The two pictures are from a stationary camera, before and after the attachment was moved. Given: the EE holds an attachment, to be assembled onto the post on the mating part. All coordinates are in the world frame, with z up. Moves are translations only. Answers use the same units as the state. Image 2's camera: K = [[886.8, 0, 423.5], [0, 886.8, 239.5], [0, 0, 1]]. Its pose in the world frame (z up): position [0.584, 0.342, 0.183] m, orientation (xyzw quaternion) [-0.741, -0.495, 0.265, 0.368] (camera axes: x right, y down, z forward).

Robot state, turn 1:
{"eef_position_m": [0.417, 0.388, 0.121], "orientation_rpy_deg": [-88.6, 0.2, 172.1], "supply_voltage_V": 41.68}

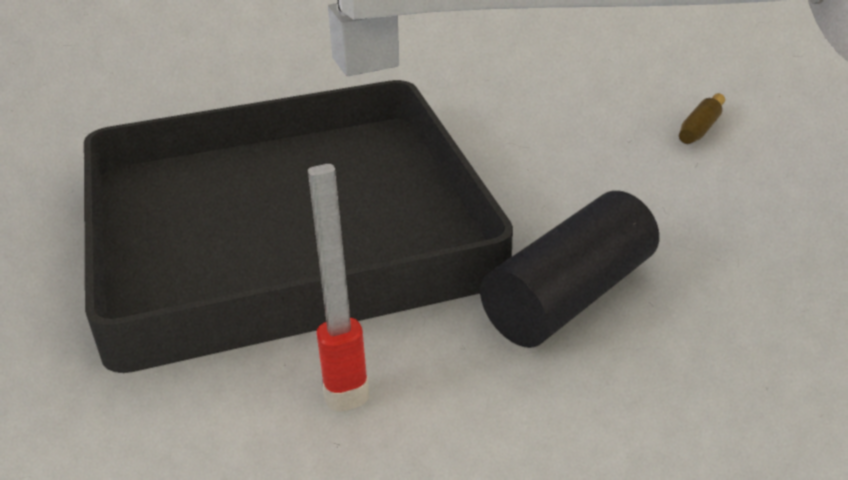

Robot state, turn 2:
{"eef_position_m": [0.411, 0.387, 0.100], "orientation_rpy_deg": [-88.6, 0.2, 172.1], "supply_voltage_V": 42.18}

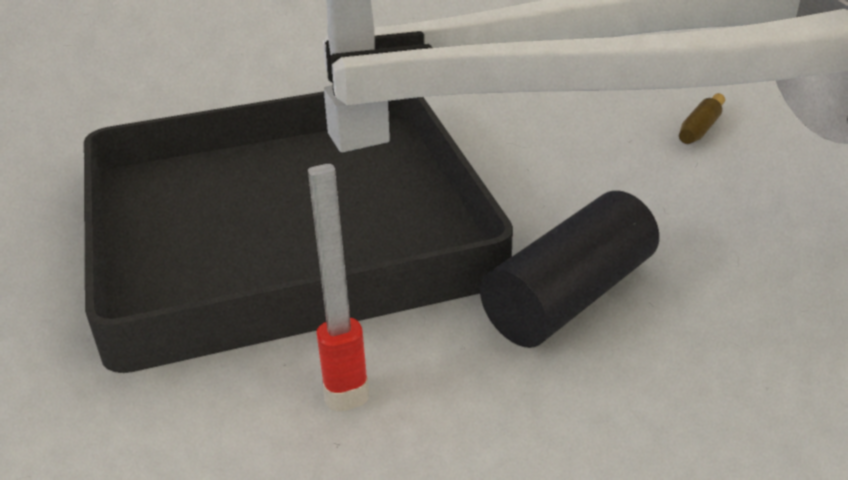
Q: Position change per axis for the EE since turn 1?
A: [-0.006, -0.001, -0.021]

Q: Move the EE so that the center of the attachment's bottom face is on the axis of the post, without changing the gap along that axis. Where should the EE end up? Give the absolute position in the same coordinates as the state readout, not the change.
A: [0.411, 0.377, 0.100]
